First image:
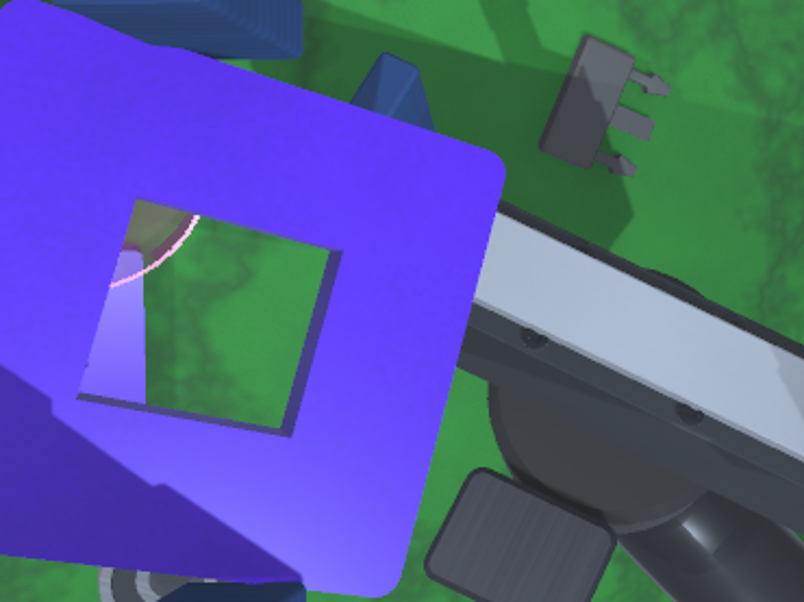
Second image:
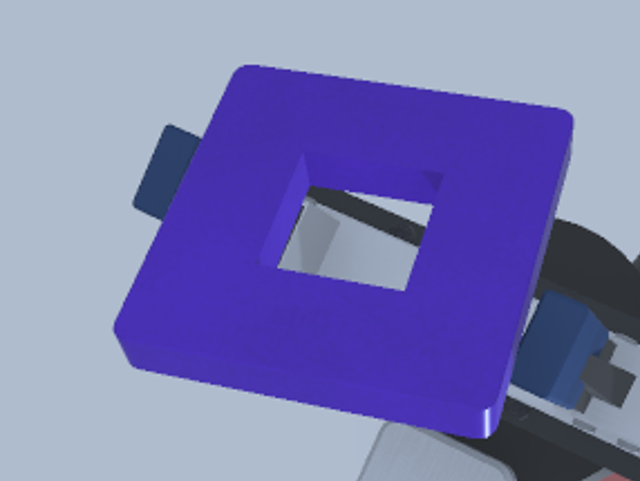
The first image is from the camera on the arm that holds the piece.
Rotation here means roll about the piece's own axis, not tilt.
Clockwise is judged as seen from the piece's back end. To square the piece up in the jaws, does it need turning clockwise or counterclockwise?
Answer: Counterclockwise

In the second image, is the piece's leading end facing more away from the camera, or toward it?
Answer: Toward

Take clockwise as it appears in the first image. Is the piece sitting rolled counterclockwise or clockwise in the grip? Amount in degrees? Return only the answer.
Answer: Clockwise, 15°

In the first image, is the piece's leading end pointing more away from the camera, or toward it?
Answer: Away
